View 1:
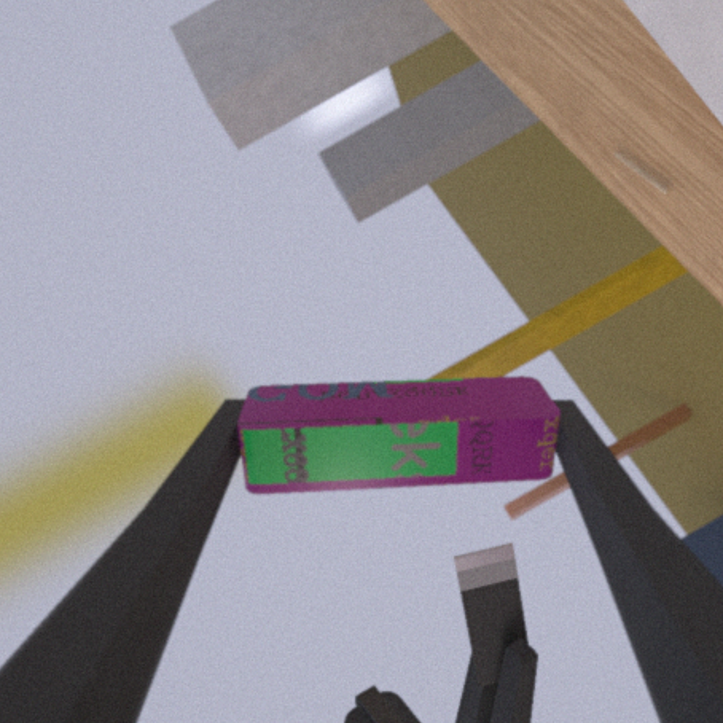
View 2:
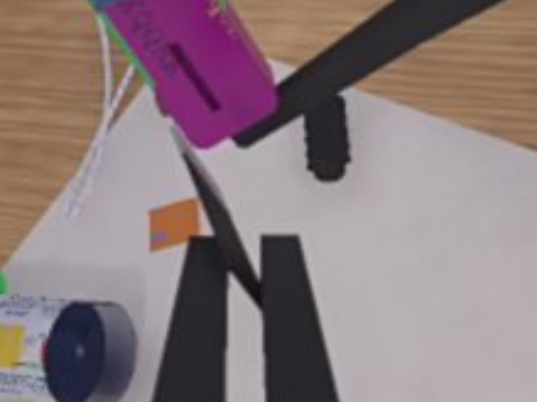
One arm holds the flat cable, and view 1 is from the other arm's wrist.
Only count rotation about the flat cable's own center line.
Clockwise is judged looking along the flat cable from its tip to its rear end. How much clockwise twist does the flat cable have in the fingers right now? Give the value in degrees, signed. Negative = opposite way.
29

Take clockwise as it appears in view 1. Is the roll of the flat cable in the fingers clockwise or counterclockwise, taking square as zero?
Clockwise

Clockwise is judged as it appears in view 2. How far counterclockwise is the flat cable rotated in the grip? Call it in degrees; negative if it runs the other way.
29

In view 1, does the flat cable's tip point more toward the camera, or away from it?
Toward

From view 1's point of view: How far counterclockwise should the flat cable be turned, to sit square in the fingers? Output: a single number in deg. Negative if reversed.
29
